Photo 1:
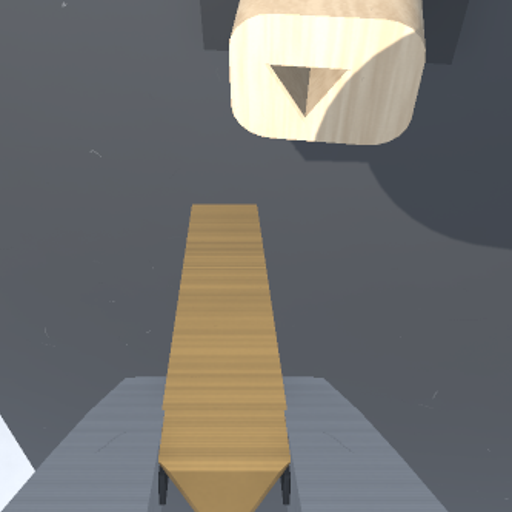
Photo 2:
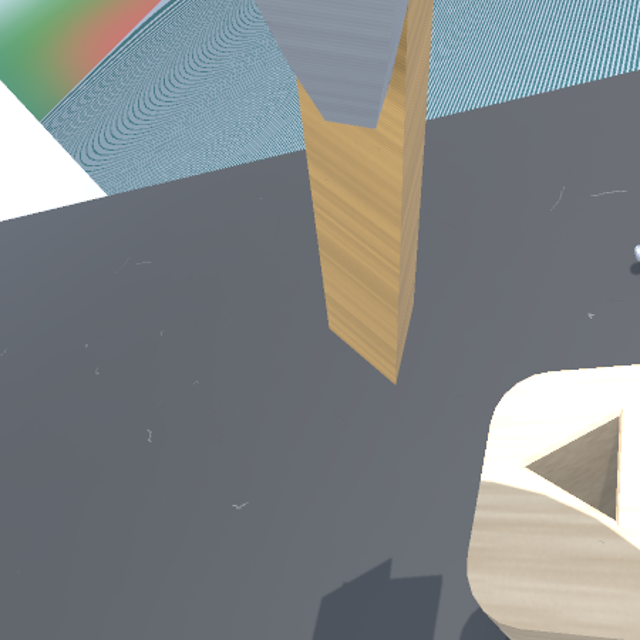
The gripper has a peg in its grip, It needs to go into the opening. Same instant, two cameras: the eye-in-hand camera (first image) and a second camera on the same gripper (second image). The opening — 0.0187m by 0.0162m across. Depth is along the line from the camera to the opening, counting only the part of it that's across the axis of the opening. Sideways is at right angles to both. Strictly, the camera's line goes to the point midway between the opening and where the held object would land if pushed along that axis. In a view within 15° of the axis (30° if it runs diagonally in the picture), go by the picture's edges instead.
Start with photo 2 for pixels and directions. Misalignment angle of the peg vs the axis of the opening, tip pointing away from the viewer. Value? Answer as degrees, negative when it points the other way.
28
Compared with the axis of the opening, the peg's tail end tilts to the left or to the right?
Right
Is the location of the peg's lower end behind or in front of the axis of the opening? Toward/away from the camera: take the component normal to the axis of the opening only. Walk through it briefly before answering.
Photo 2: tip at [379, 340], opening at [583, 463]
Photo 1: tip at [224, 220], opening at [307, 86]
Let g be the gap along the axis, d the offset away from photo 2's camera, and s the offset to the right in photo 2
s ≈ -17.7 mm
In photo 2 it looks 38.9 mm out along the axis: 0.57 g + 0.82 d + 0.1 s = 38.9
In photo 1 it looks -19.0 mm across the axis (right is positive): -0.75 d - 0.66 s = -19.0
Solving: g = 12.5 mm, d = 40.9 mm
So: Behind
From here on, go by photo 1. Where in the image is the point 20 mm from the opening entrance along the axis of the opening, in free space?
[300, 143]
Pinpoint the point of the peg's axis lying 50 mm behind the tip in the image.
[224, 304]
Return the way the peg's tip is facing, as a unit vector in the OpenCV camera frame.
[0.00, -0.31, 0.95]
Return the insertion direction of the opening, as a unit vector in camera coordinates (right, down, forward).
[0.16, -0.75, 0.65]
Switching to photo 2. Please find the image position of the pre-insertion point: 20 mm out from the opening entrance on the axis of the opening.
[541, 394]
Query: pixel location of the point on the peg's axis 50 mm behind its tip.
[377, 190]
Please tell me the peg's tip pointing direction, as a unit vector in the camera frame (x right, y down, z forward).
[0.00, 0.58, 0.81]
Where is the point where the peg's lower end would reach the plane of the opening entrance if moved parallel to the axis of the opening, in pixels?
[408, 378]
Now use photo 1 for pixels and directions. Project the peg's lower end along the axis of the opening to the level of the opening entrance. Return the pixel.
[231, 185]
